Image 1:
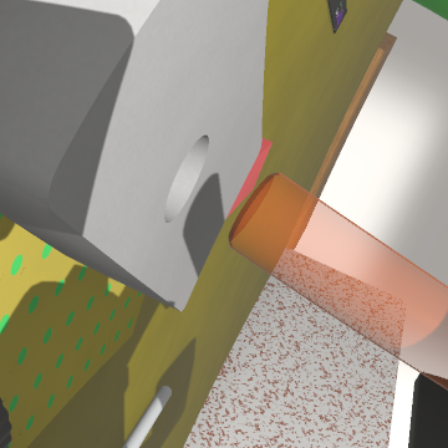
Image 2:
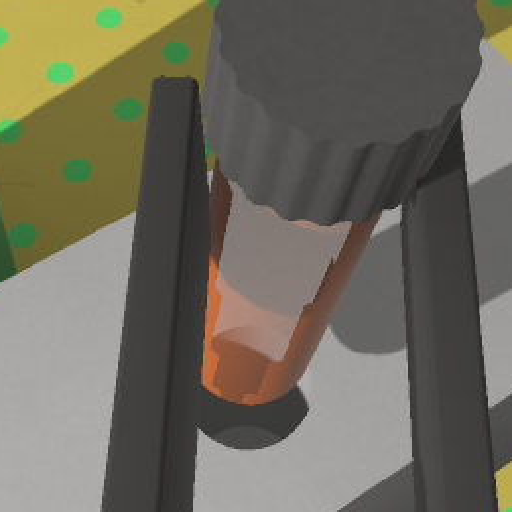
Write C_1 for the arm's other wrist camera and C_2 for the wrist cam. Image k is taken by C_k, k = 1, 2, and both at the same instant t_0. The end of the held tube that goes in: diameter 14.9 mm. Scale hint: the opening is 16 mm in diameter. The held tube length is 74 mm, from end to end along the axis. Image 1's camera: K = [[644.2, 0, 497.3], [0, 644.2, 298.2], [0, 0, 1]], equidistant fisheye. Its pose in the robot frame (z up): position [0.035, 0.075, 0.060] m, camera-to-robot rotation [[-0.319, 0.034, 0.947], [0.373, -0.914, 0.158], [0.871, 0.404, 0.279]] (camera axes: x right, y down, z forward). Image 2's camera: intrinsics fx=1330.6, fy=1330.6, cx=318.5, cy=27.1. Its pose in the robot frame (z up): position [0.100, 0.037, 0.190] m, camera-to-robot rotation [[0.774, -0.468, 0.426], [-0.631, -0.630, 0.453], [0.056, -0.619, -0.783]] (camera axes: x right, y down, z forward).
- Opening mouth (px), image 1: [186, 178]
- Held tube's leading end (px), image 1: [251, 207]
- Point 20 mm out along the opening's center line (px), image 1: [291, 227]
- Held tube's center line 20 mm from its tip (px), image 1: [349, 273]
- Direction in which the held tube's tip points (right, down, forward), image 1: [-0.81, -0.55, -0.22]
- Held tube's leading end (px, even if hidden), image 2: [248, 341]
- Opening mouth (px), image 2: [248, 386]
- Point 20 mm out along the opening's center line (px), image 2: [251, 312]
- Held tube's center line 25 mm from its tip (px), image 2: [271, 268]
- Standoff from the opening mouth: 12.3 mm
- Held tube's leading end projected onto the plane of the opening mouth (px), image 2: [246, 385]
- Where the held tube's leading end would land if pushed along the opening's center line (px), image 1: [187, 177]
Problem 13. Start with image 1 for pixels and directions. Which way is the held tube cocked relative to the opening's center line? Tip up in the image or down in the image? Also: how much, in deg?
9° up
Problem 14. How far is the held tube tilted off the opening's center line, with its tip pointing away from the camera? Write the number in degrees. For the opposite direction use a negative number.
3
